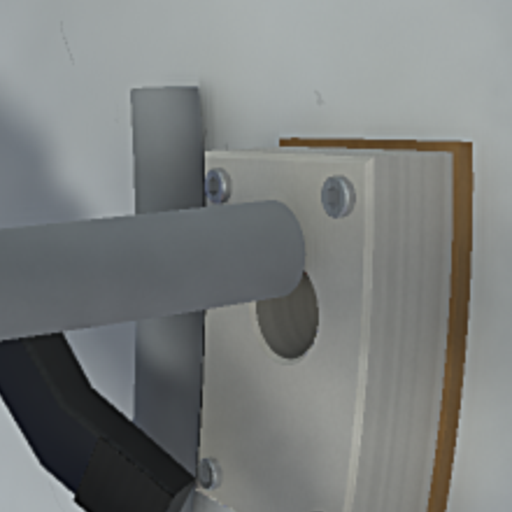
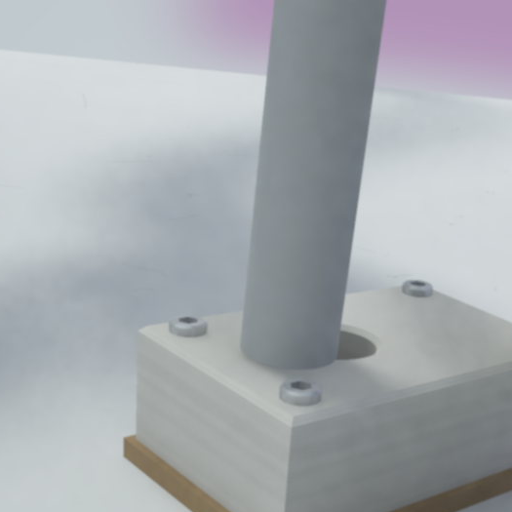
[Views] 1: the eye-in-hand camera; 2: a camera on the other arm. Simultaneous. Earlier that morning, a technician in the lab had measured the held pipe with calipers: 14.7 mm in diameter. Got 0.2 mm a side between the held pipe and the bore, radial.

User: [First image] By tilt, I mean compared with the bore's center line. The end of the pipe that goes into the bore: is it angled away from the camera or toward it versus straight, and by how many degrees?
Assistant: Toward the camera, 2°
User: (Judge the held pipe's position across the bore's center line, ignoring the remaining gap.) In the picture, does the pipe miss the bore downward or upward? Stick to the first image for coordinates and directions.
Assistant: It misses upward in the picture.
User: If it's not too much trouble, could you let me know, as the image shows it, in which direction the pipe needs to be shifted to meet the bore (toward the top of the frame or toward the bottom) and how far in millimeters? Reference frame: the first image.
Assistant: Toward the bottom of the frame, 9.4 mm
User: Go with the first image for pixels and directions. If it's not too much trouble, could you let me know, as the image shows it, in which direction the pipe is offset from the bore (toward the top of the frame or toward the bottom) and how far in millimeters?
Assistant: Toward the top of the frame, 9.4 mm
